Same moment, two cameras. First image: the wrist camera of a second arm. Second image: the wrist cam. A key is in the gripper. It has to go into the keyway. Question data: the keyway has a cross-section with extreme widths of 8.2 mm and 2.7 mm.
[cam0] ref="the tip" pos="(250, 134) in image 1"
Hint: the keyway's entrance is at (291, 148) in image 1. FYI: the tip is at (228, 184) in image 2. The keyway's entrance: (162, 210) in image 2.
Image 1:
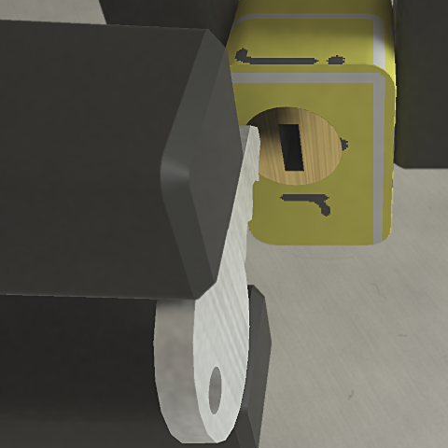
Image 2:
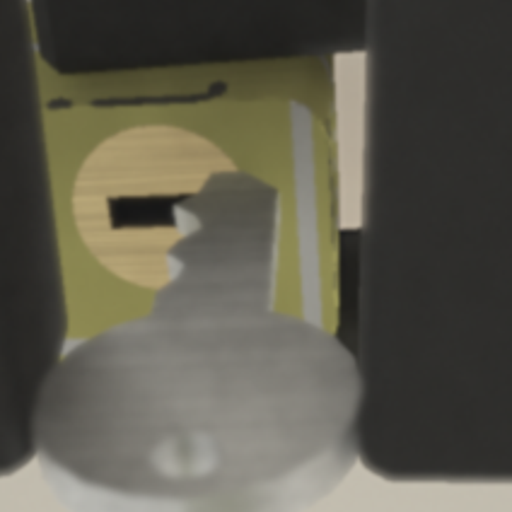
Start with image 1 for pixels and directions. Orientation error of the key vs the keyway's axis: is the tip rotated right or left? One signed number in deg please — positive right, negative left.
0

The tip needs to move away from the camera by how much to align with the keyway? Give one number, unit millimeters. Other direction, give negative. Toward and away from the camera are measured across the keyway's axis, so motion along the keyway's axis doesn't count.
+4.4

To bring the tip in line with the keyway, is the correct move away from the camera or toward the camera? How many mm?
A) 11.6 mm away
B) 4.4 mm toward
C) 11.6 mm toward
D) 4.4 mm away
D

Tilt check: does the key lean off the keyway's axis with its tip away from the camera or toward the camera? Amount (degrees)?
0°

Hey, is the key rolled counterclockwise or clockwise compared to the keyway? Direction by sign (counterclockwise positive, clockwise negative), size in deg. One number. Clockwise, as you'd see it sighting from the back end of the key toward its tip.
+1

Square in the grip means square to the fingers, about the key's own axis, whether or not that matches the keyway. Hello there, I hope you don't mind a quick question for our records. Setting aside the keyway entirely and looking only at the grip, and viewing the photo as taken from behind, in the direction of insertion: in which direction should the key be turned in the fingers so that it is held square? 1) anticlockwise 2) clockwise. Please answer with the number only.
2

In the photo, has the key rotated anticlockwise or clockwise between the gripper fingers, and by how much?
It has rotated 4° anticlockwise between the fingers.
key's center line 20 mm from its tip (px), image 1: (224, 262)
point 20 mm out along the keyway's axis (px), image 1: (275, 265)
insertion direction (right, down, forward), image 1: [0.00, -0.77, 0.64]
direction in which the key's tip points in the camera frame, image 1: [0.00, -0.77, 0.64]
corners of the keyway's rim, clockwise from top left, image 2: (106, 196), (214, 192), (217, 224), (111, 228)
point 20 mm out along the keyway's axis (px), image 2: (134, 358)
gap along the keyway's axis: 4.2 mm
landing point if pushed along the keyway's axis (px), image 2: (232, 157)
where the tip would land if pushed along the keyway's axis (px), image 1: (255, 113)
